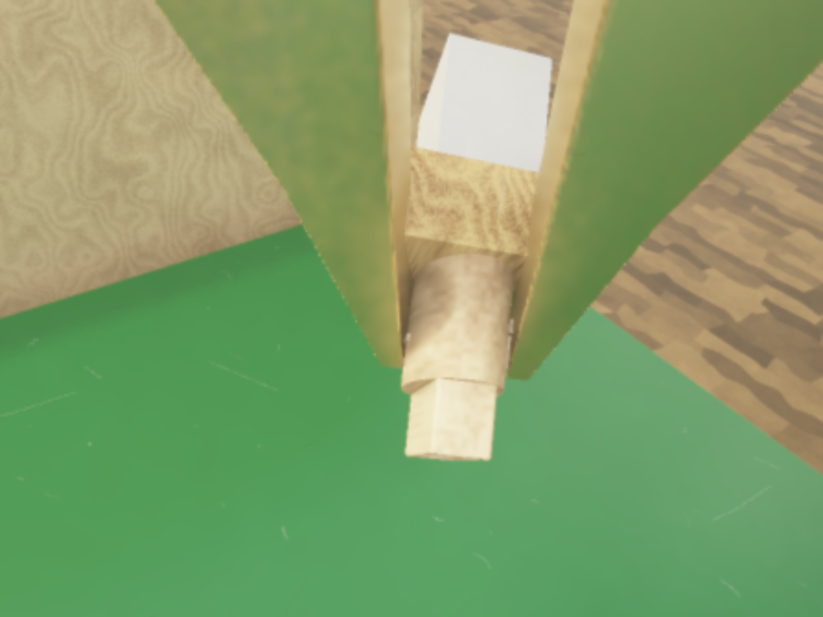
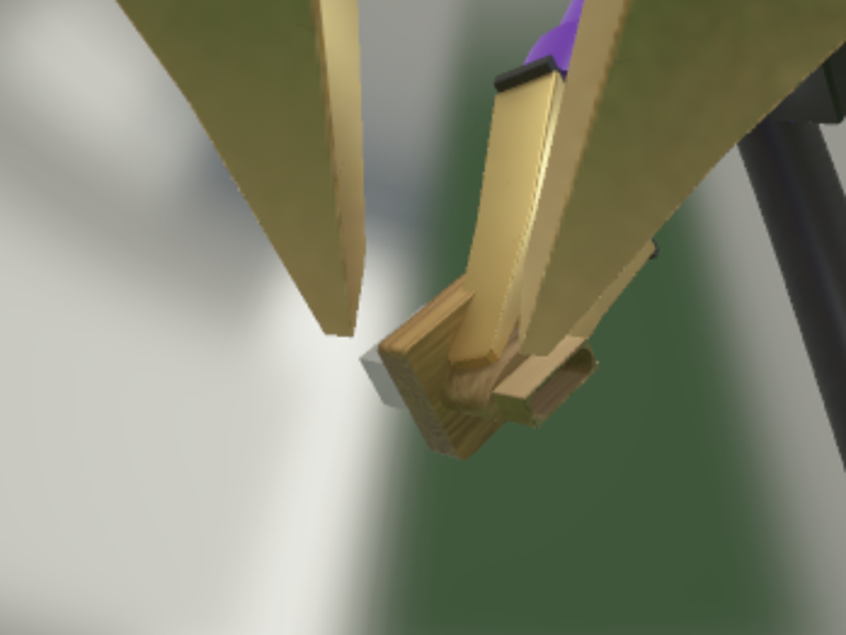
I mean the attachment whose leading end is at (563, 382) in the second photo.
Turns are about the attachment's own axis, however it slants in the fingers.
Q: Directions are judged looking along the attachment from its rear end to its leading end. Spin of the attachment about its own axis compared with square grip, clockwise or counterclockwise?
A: counterclockwise

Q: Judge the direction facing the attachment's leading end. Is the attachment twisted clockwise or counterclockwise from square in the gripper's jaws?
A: clockwise
